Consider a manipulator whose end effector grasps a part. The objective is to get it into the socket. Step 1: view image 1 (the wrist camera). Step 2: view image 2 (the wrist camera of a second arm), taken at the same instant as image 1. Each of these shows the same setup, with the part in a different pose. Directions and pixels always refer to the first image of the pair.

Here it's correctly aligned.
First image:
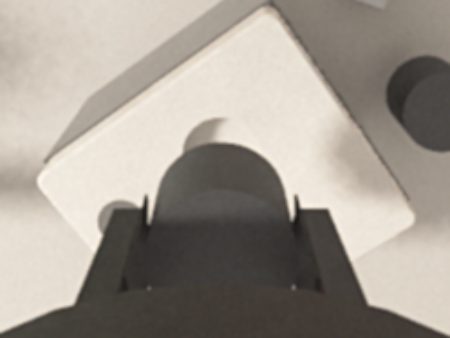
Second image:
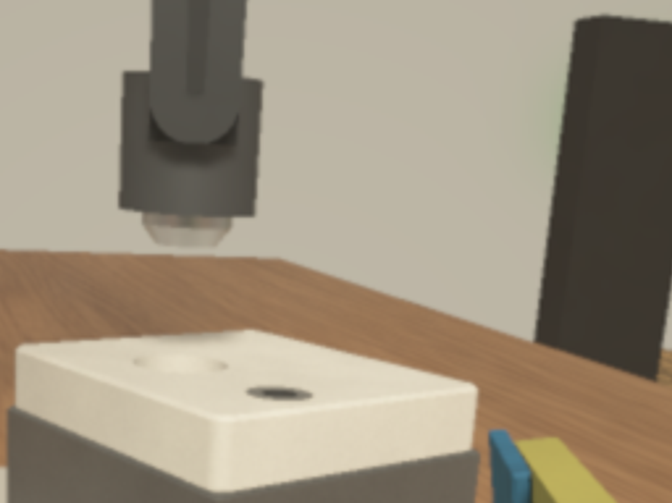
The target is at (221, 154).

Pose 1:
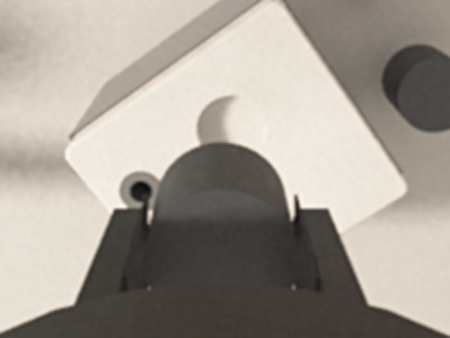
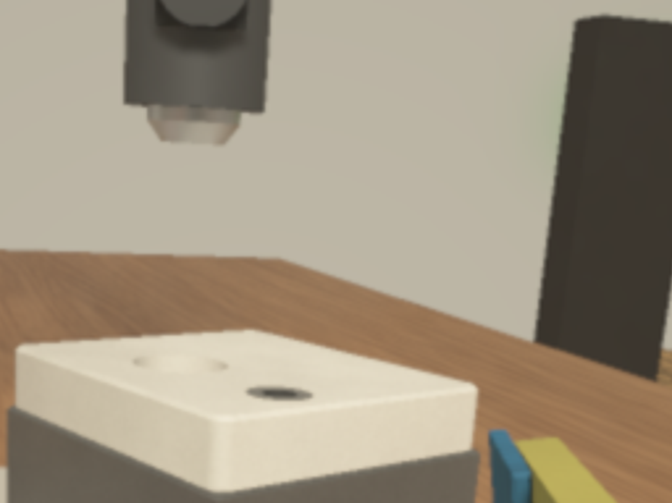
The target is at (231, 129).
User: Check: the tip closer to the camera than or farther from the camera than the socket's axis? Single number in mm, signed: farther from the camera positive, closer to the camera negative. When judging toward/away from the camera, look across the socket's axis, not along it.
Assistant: 0.4

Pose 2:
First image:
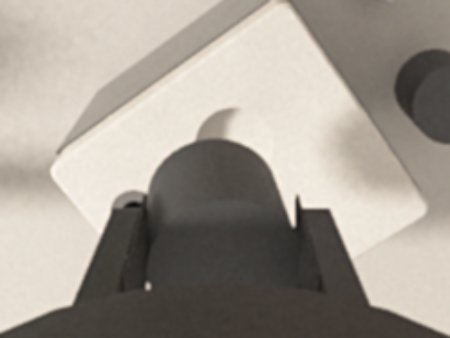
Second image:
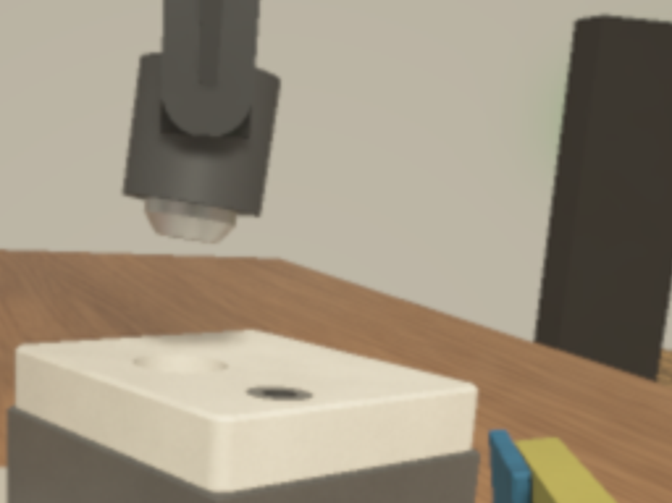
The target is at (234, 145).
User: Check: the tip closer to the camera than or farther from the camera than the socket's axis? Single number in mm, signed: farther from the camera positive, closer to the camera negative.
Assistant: 0.1

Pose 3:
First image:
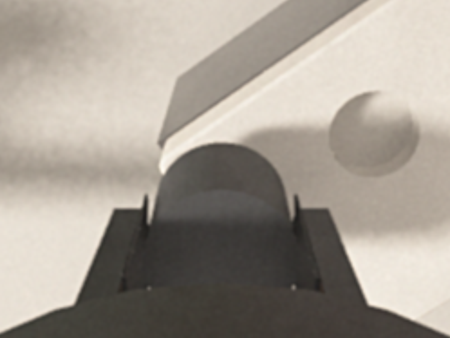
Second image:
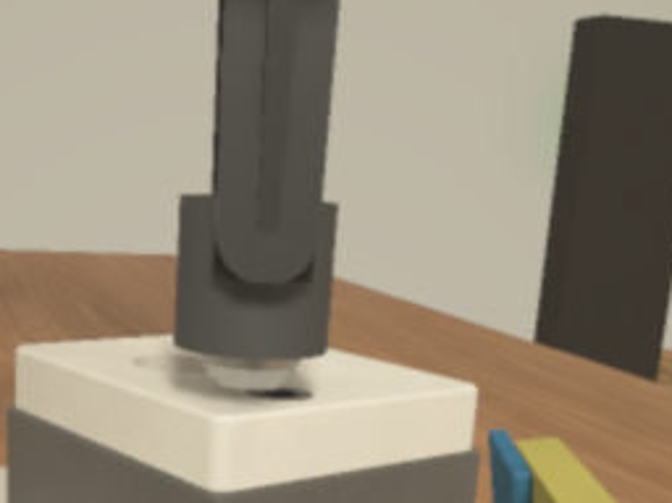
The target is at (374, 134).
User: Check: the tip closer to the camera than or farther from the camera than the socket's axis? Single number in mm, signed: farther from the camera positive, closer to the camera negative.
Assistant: 2.2
